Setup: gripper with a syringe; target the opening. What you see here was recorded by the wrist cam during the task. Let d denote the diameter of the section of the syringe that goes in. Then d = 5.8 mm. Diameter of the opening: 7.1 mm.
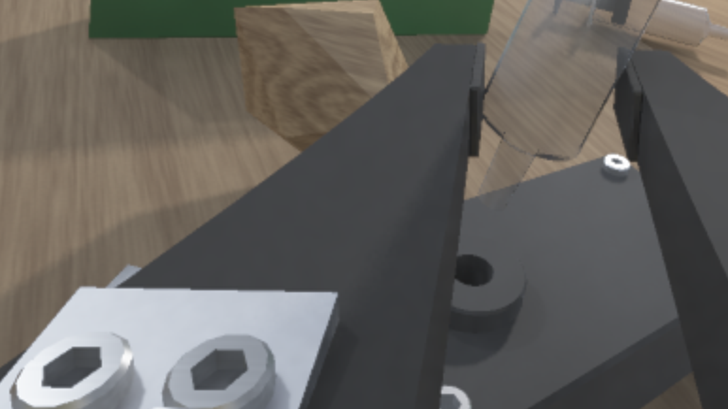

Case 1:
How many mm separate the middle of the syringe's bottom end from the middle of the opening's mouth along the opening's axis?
13.6 mm
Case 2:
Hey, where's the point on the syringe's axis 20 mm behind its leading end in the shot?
(548, 88)
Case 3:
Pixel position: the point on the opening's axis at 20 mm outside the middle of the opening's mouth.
(496, 158)
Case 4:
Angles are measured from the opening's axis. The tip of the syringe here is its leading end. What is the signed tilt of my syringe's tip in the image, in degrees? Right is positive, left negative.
-12.7°
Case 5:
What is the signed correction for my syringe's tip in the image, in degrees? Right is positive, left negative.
12.7°
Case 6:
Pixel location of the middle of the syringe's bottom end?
(491, 199)
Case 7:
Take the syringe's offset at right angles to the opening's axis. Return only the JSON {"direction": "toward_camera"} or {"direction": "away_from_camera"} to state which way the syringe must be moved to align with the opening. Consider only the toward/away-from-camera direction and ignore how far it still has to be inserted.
{"direction": "away_from_camera"}
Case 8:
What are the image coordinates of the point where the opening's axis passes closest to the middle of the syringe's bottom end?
(488, 195)
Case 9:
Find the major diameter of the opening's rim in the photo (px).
45 px
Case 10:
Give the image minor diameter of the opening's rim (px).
31 px
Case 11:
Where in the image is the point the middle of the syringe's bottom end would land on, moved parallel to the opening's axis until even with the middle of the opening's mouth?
(474, 274)
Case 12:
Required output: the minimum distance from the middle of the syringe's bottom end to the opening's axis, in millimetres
1.1 mm
